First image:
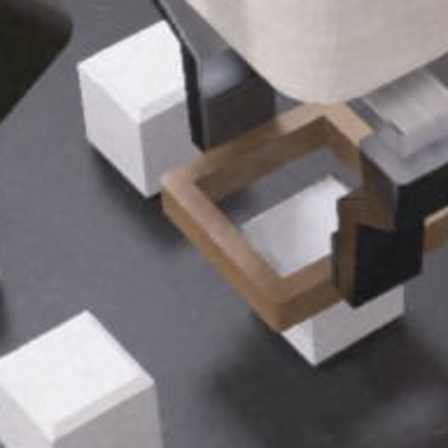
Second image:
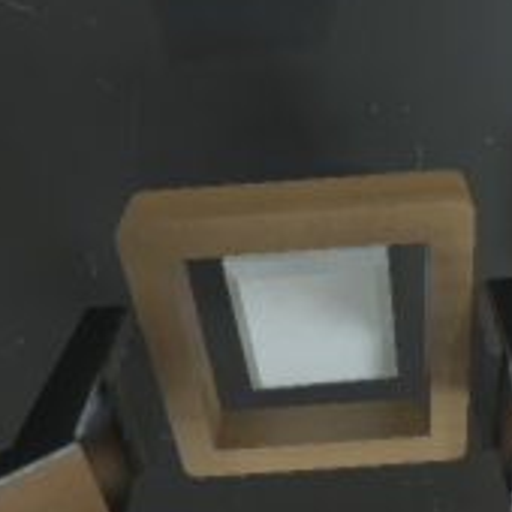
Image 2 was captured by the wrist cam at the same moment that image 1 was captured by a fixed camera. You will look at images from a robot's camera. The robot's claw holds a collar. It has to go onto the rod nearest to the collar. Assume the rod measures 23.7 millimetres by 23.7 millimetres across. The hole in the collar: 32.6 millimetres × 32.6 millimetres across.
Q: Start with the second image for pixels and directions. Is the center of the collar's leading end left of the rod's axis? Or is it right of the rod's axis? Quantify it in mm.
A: Left, 0.5 mm

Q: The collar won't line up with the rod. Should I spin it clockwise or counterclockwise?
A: Spin it 2° counterclockwise.

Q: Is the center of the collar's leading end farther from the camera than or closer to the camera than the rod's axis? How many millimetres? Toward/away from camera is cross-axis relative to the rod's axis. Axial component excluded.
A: Closer, 3.9 mm

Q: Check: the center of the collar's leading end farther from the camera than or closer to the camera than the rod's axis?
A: Closer
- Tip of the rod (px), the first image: (322, 225)
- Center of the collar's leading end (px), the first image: (305, 224)
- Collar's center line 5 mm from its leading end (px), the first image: (304, 207)
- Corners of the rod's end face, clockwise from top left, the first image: (254, 219), (331, 176), (389, 230), (312, 275)
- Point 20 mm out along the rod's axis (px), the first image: (319, 156)
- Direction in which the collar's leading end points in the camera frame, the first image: [0.00, 0.69, 0.73]
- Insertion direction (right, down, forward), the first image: [0.00, 0.69, 0.73]
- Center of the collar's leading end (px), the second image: (312, 320)
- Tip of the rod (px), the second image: (315, 331)
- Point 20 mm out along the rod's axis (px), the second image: (313, 419)
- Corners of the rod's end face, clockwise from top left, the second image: (237, 282), (374, 268), (385, 375), (262, 387)
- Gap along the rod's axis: 2.8 mm
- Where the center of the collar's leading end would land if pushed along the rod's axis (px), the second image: (312, 309)
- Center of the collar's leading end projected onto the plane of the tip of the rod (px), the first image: (306, 233)
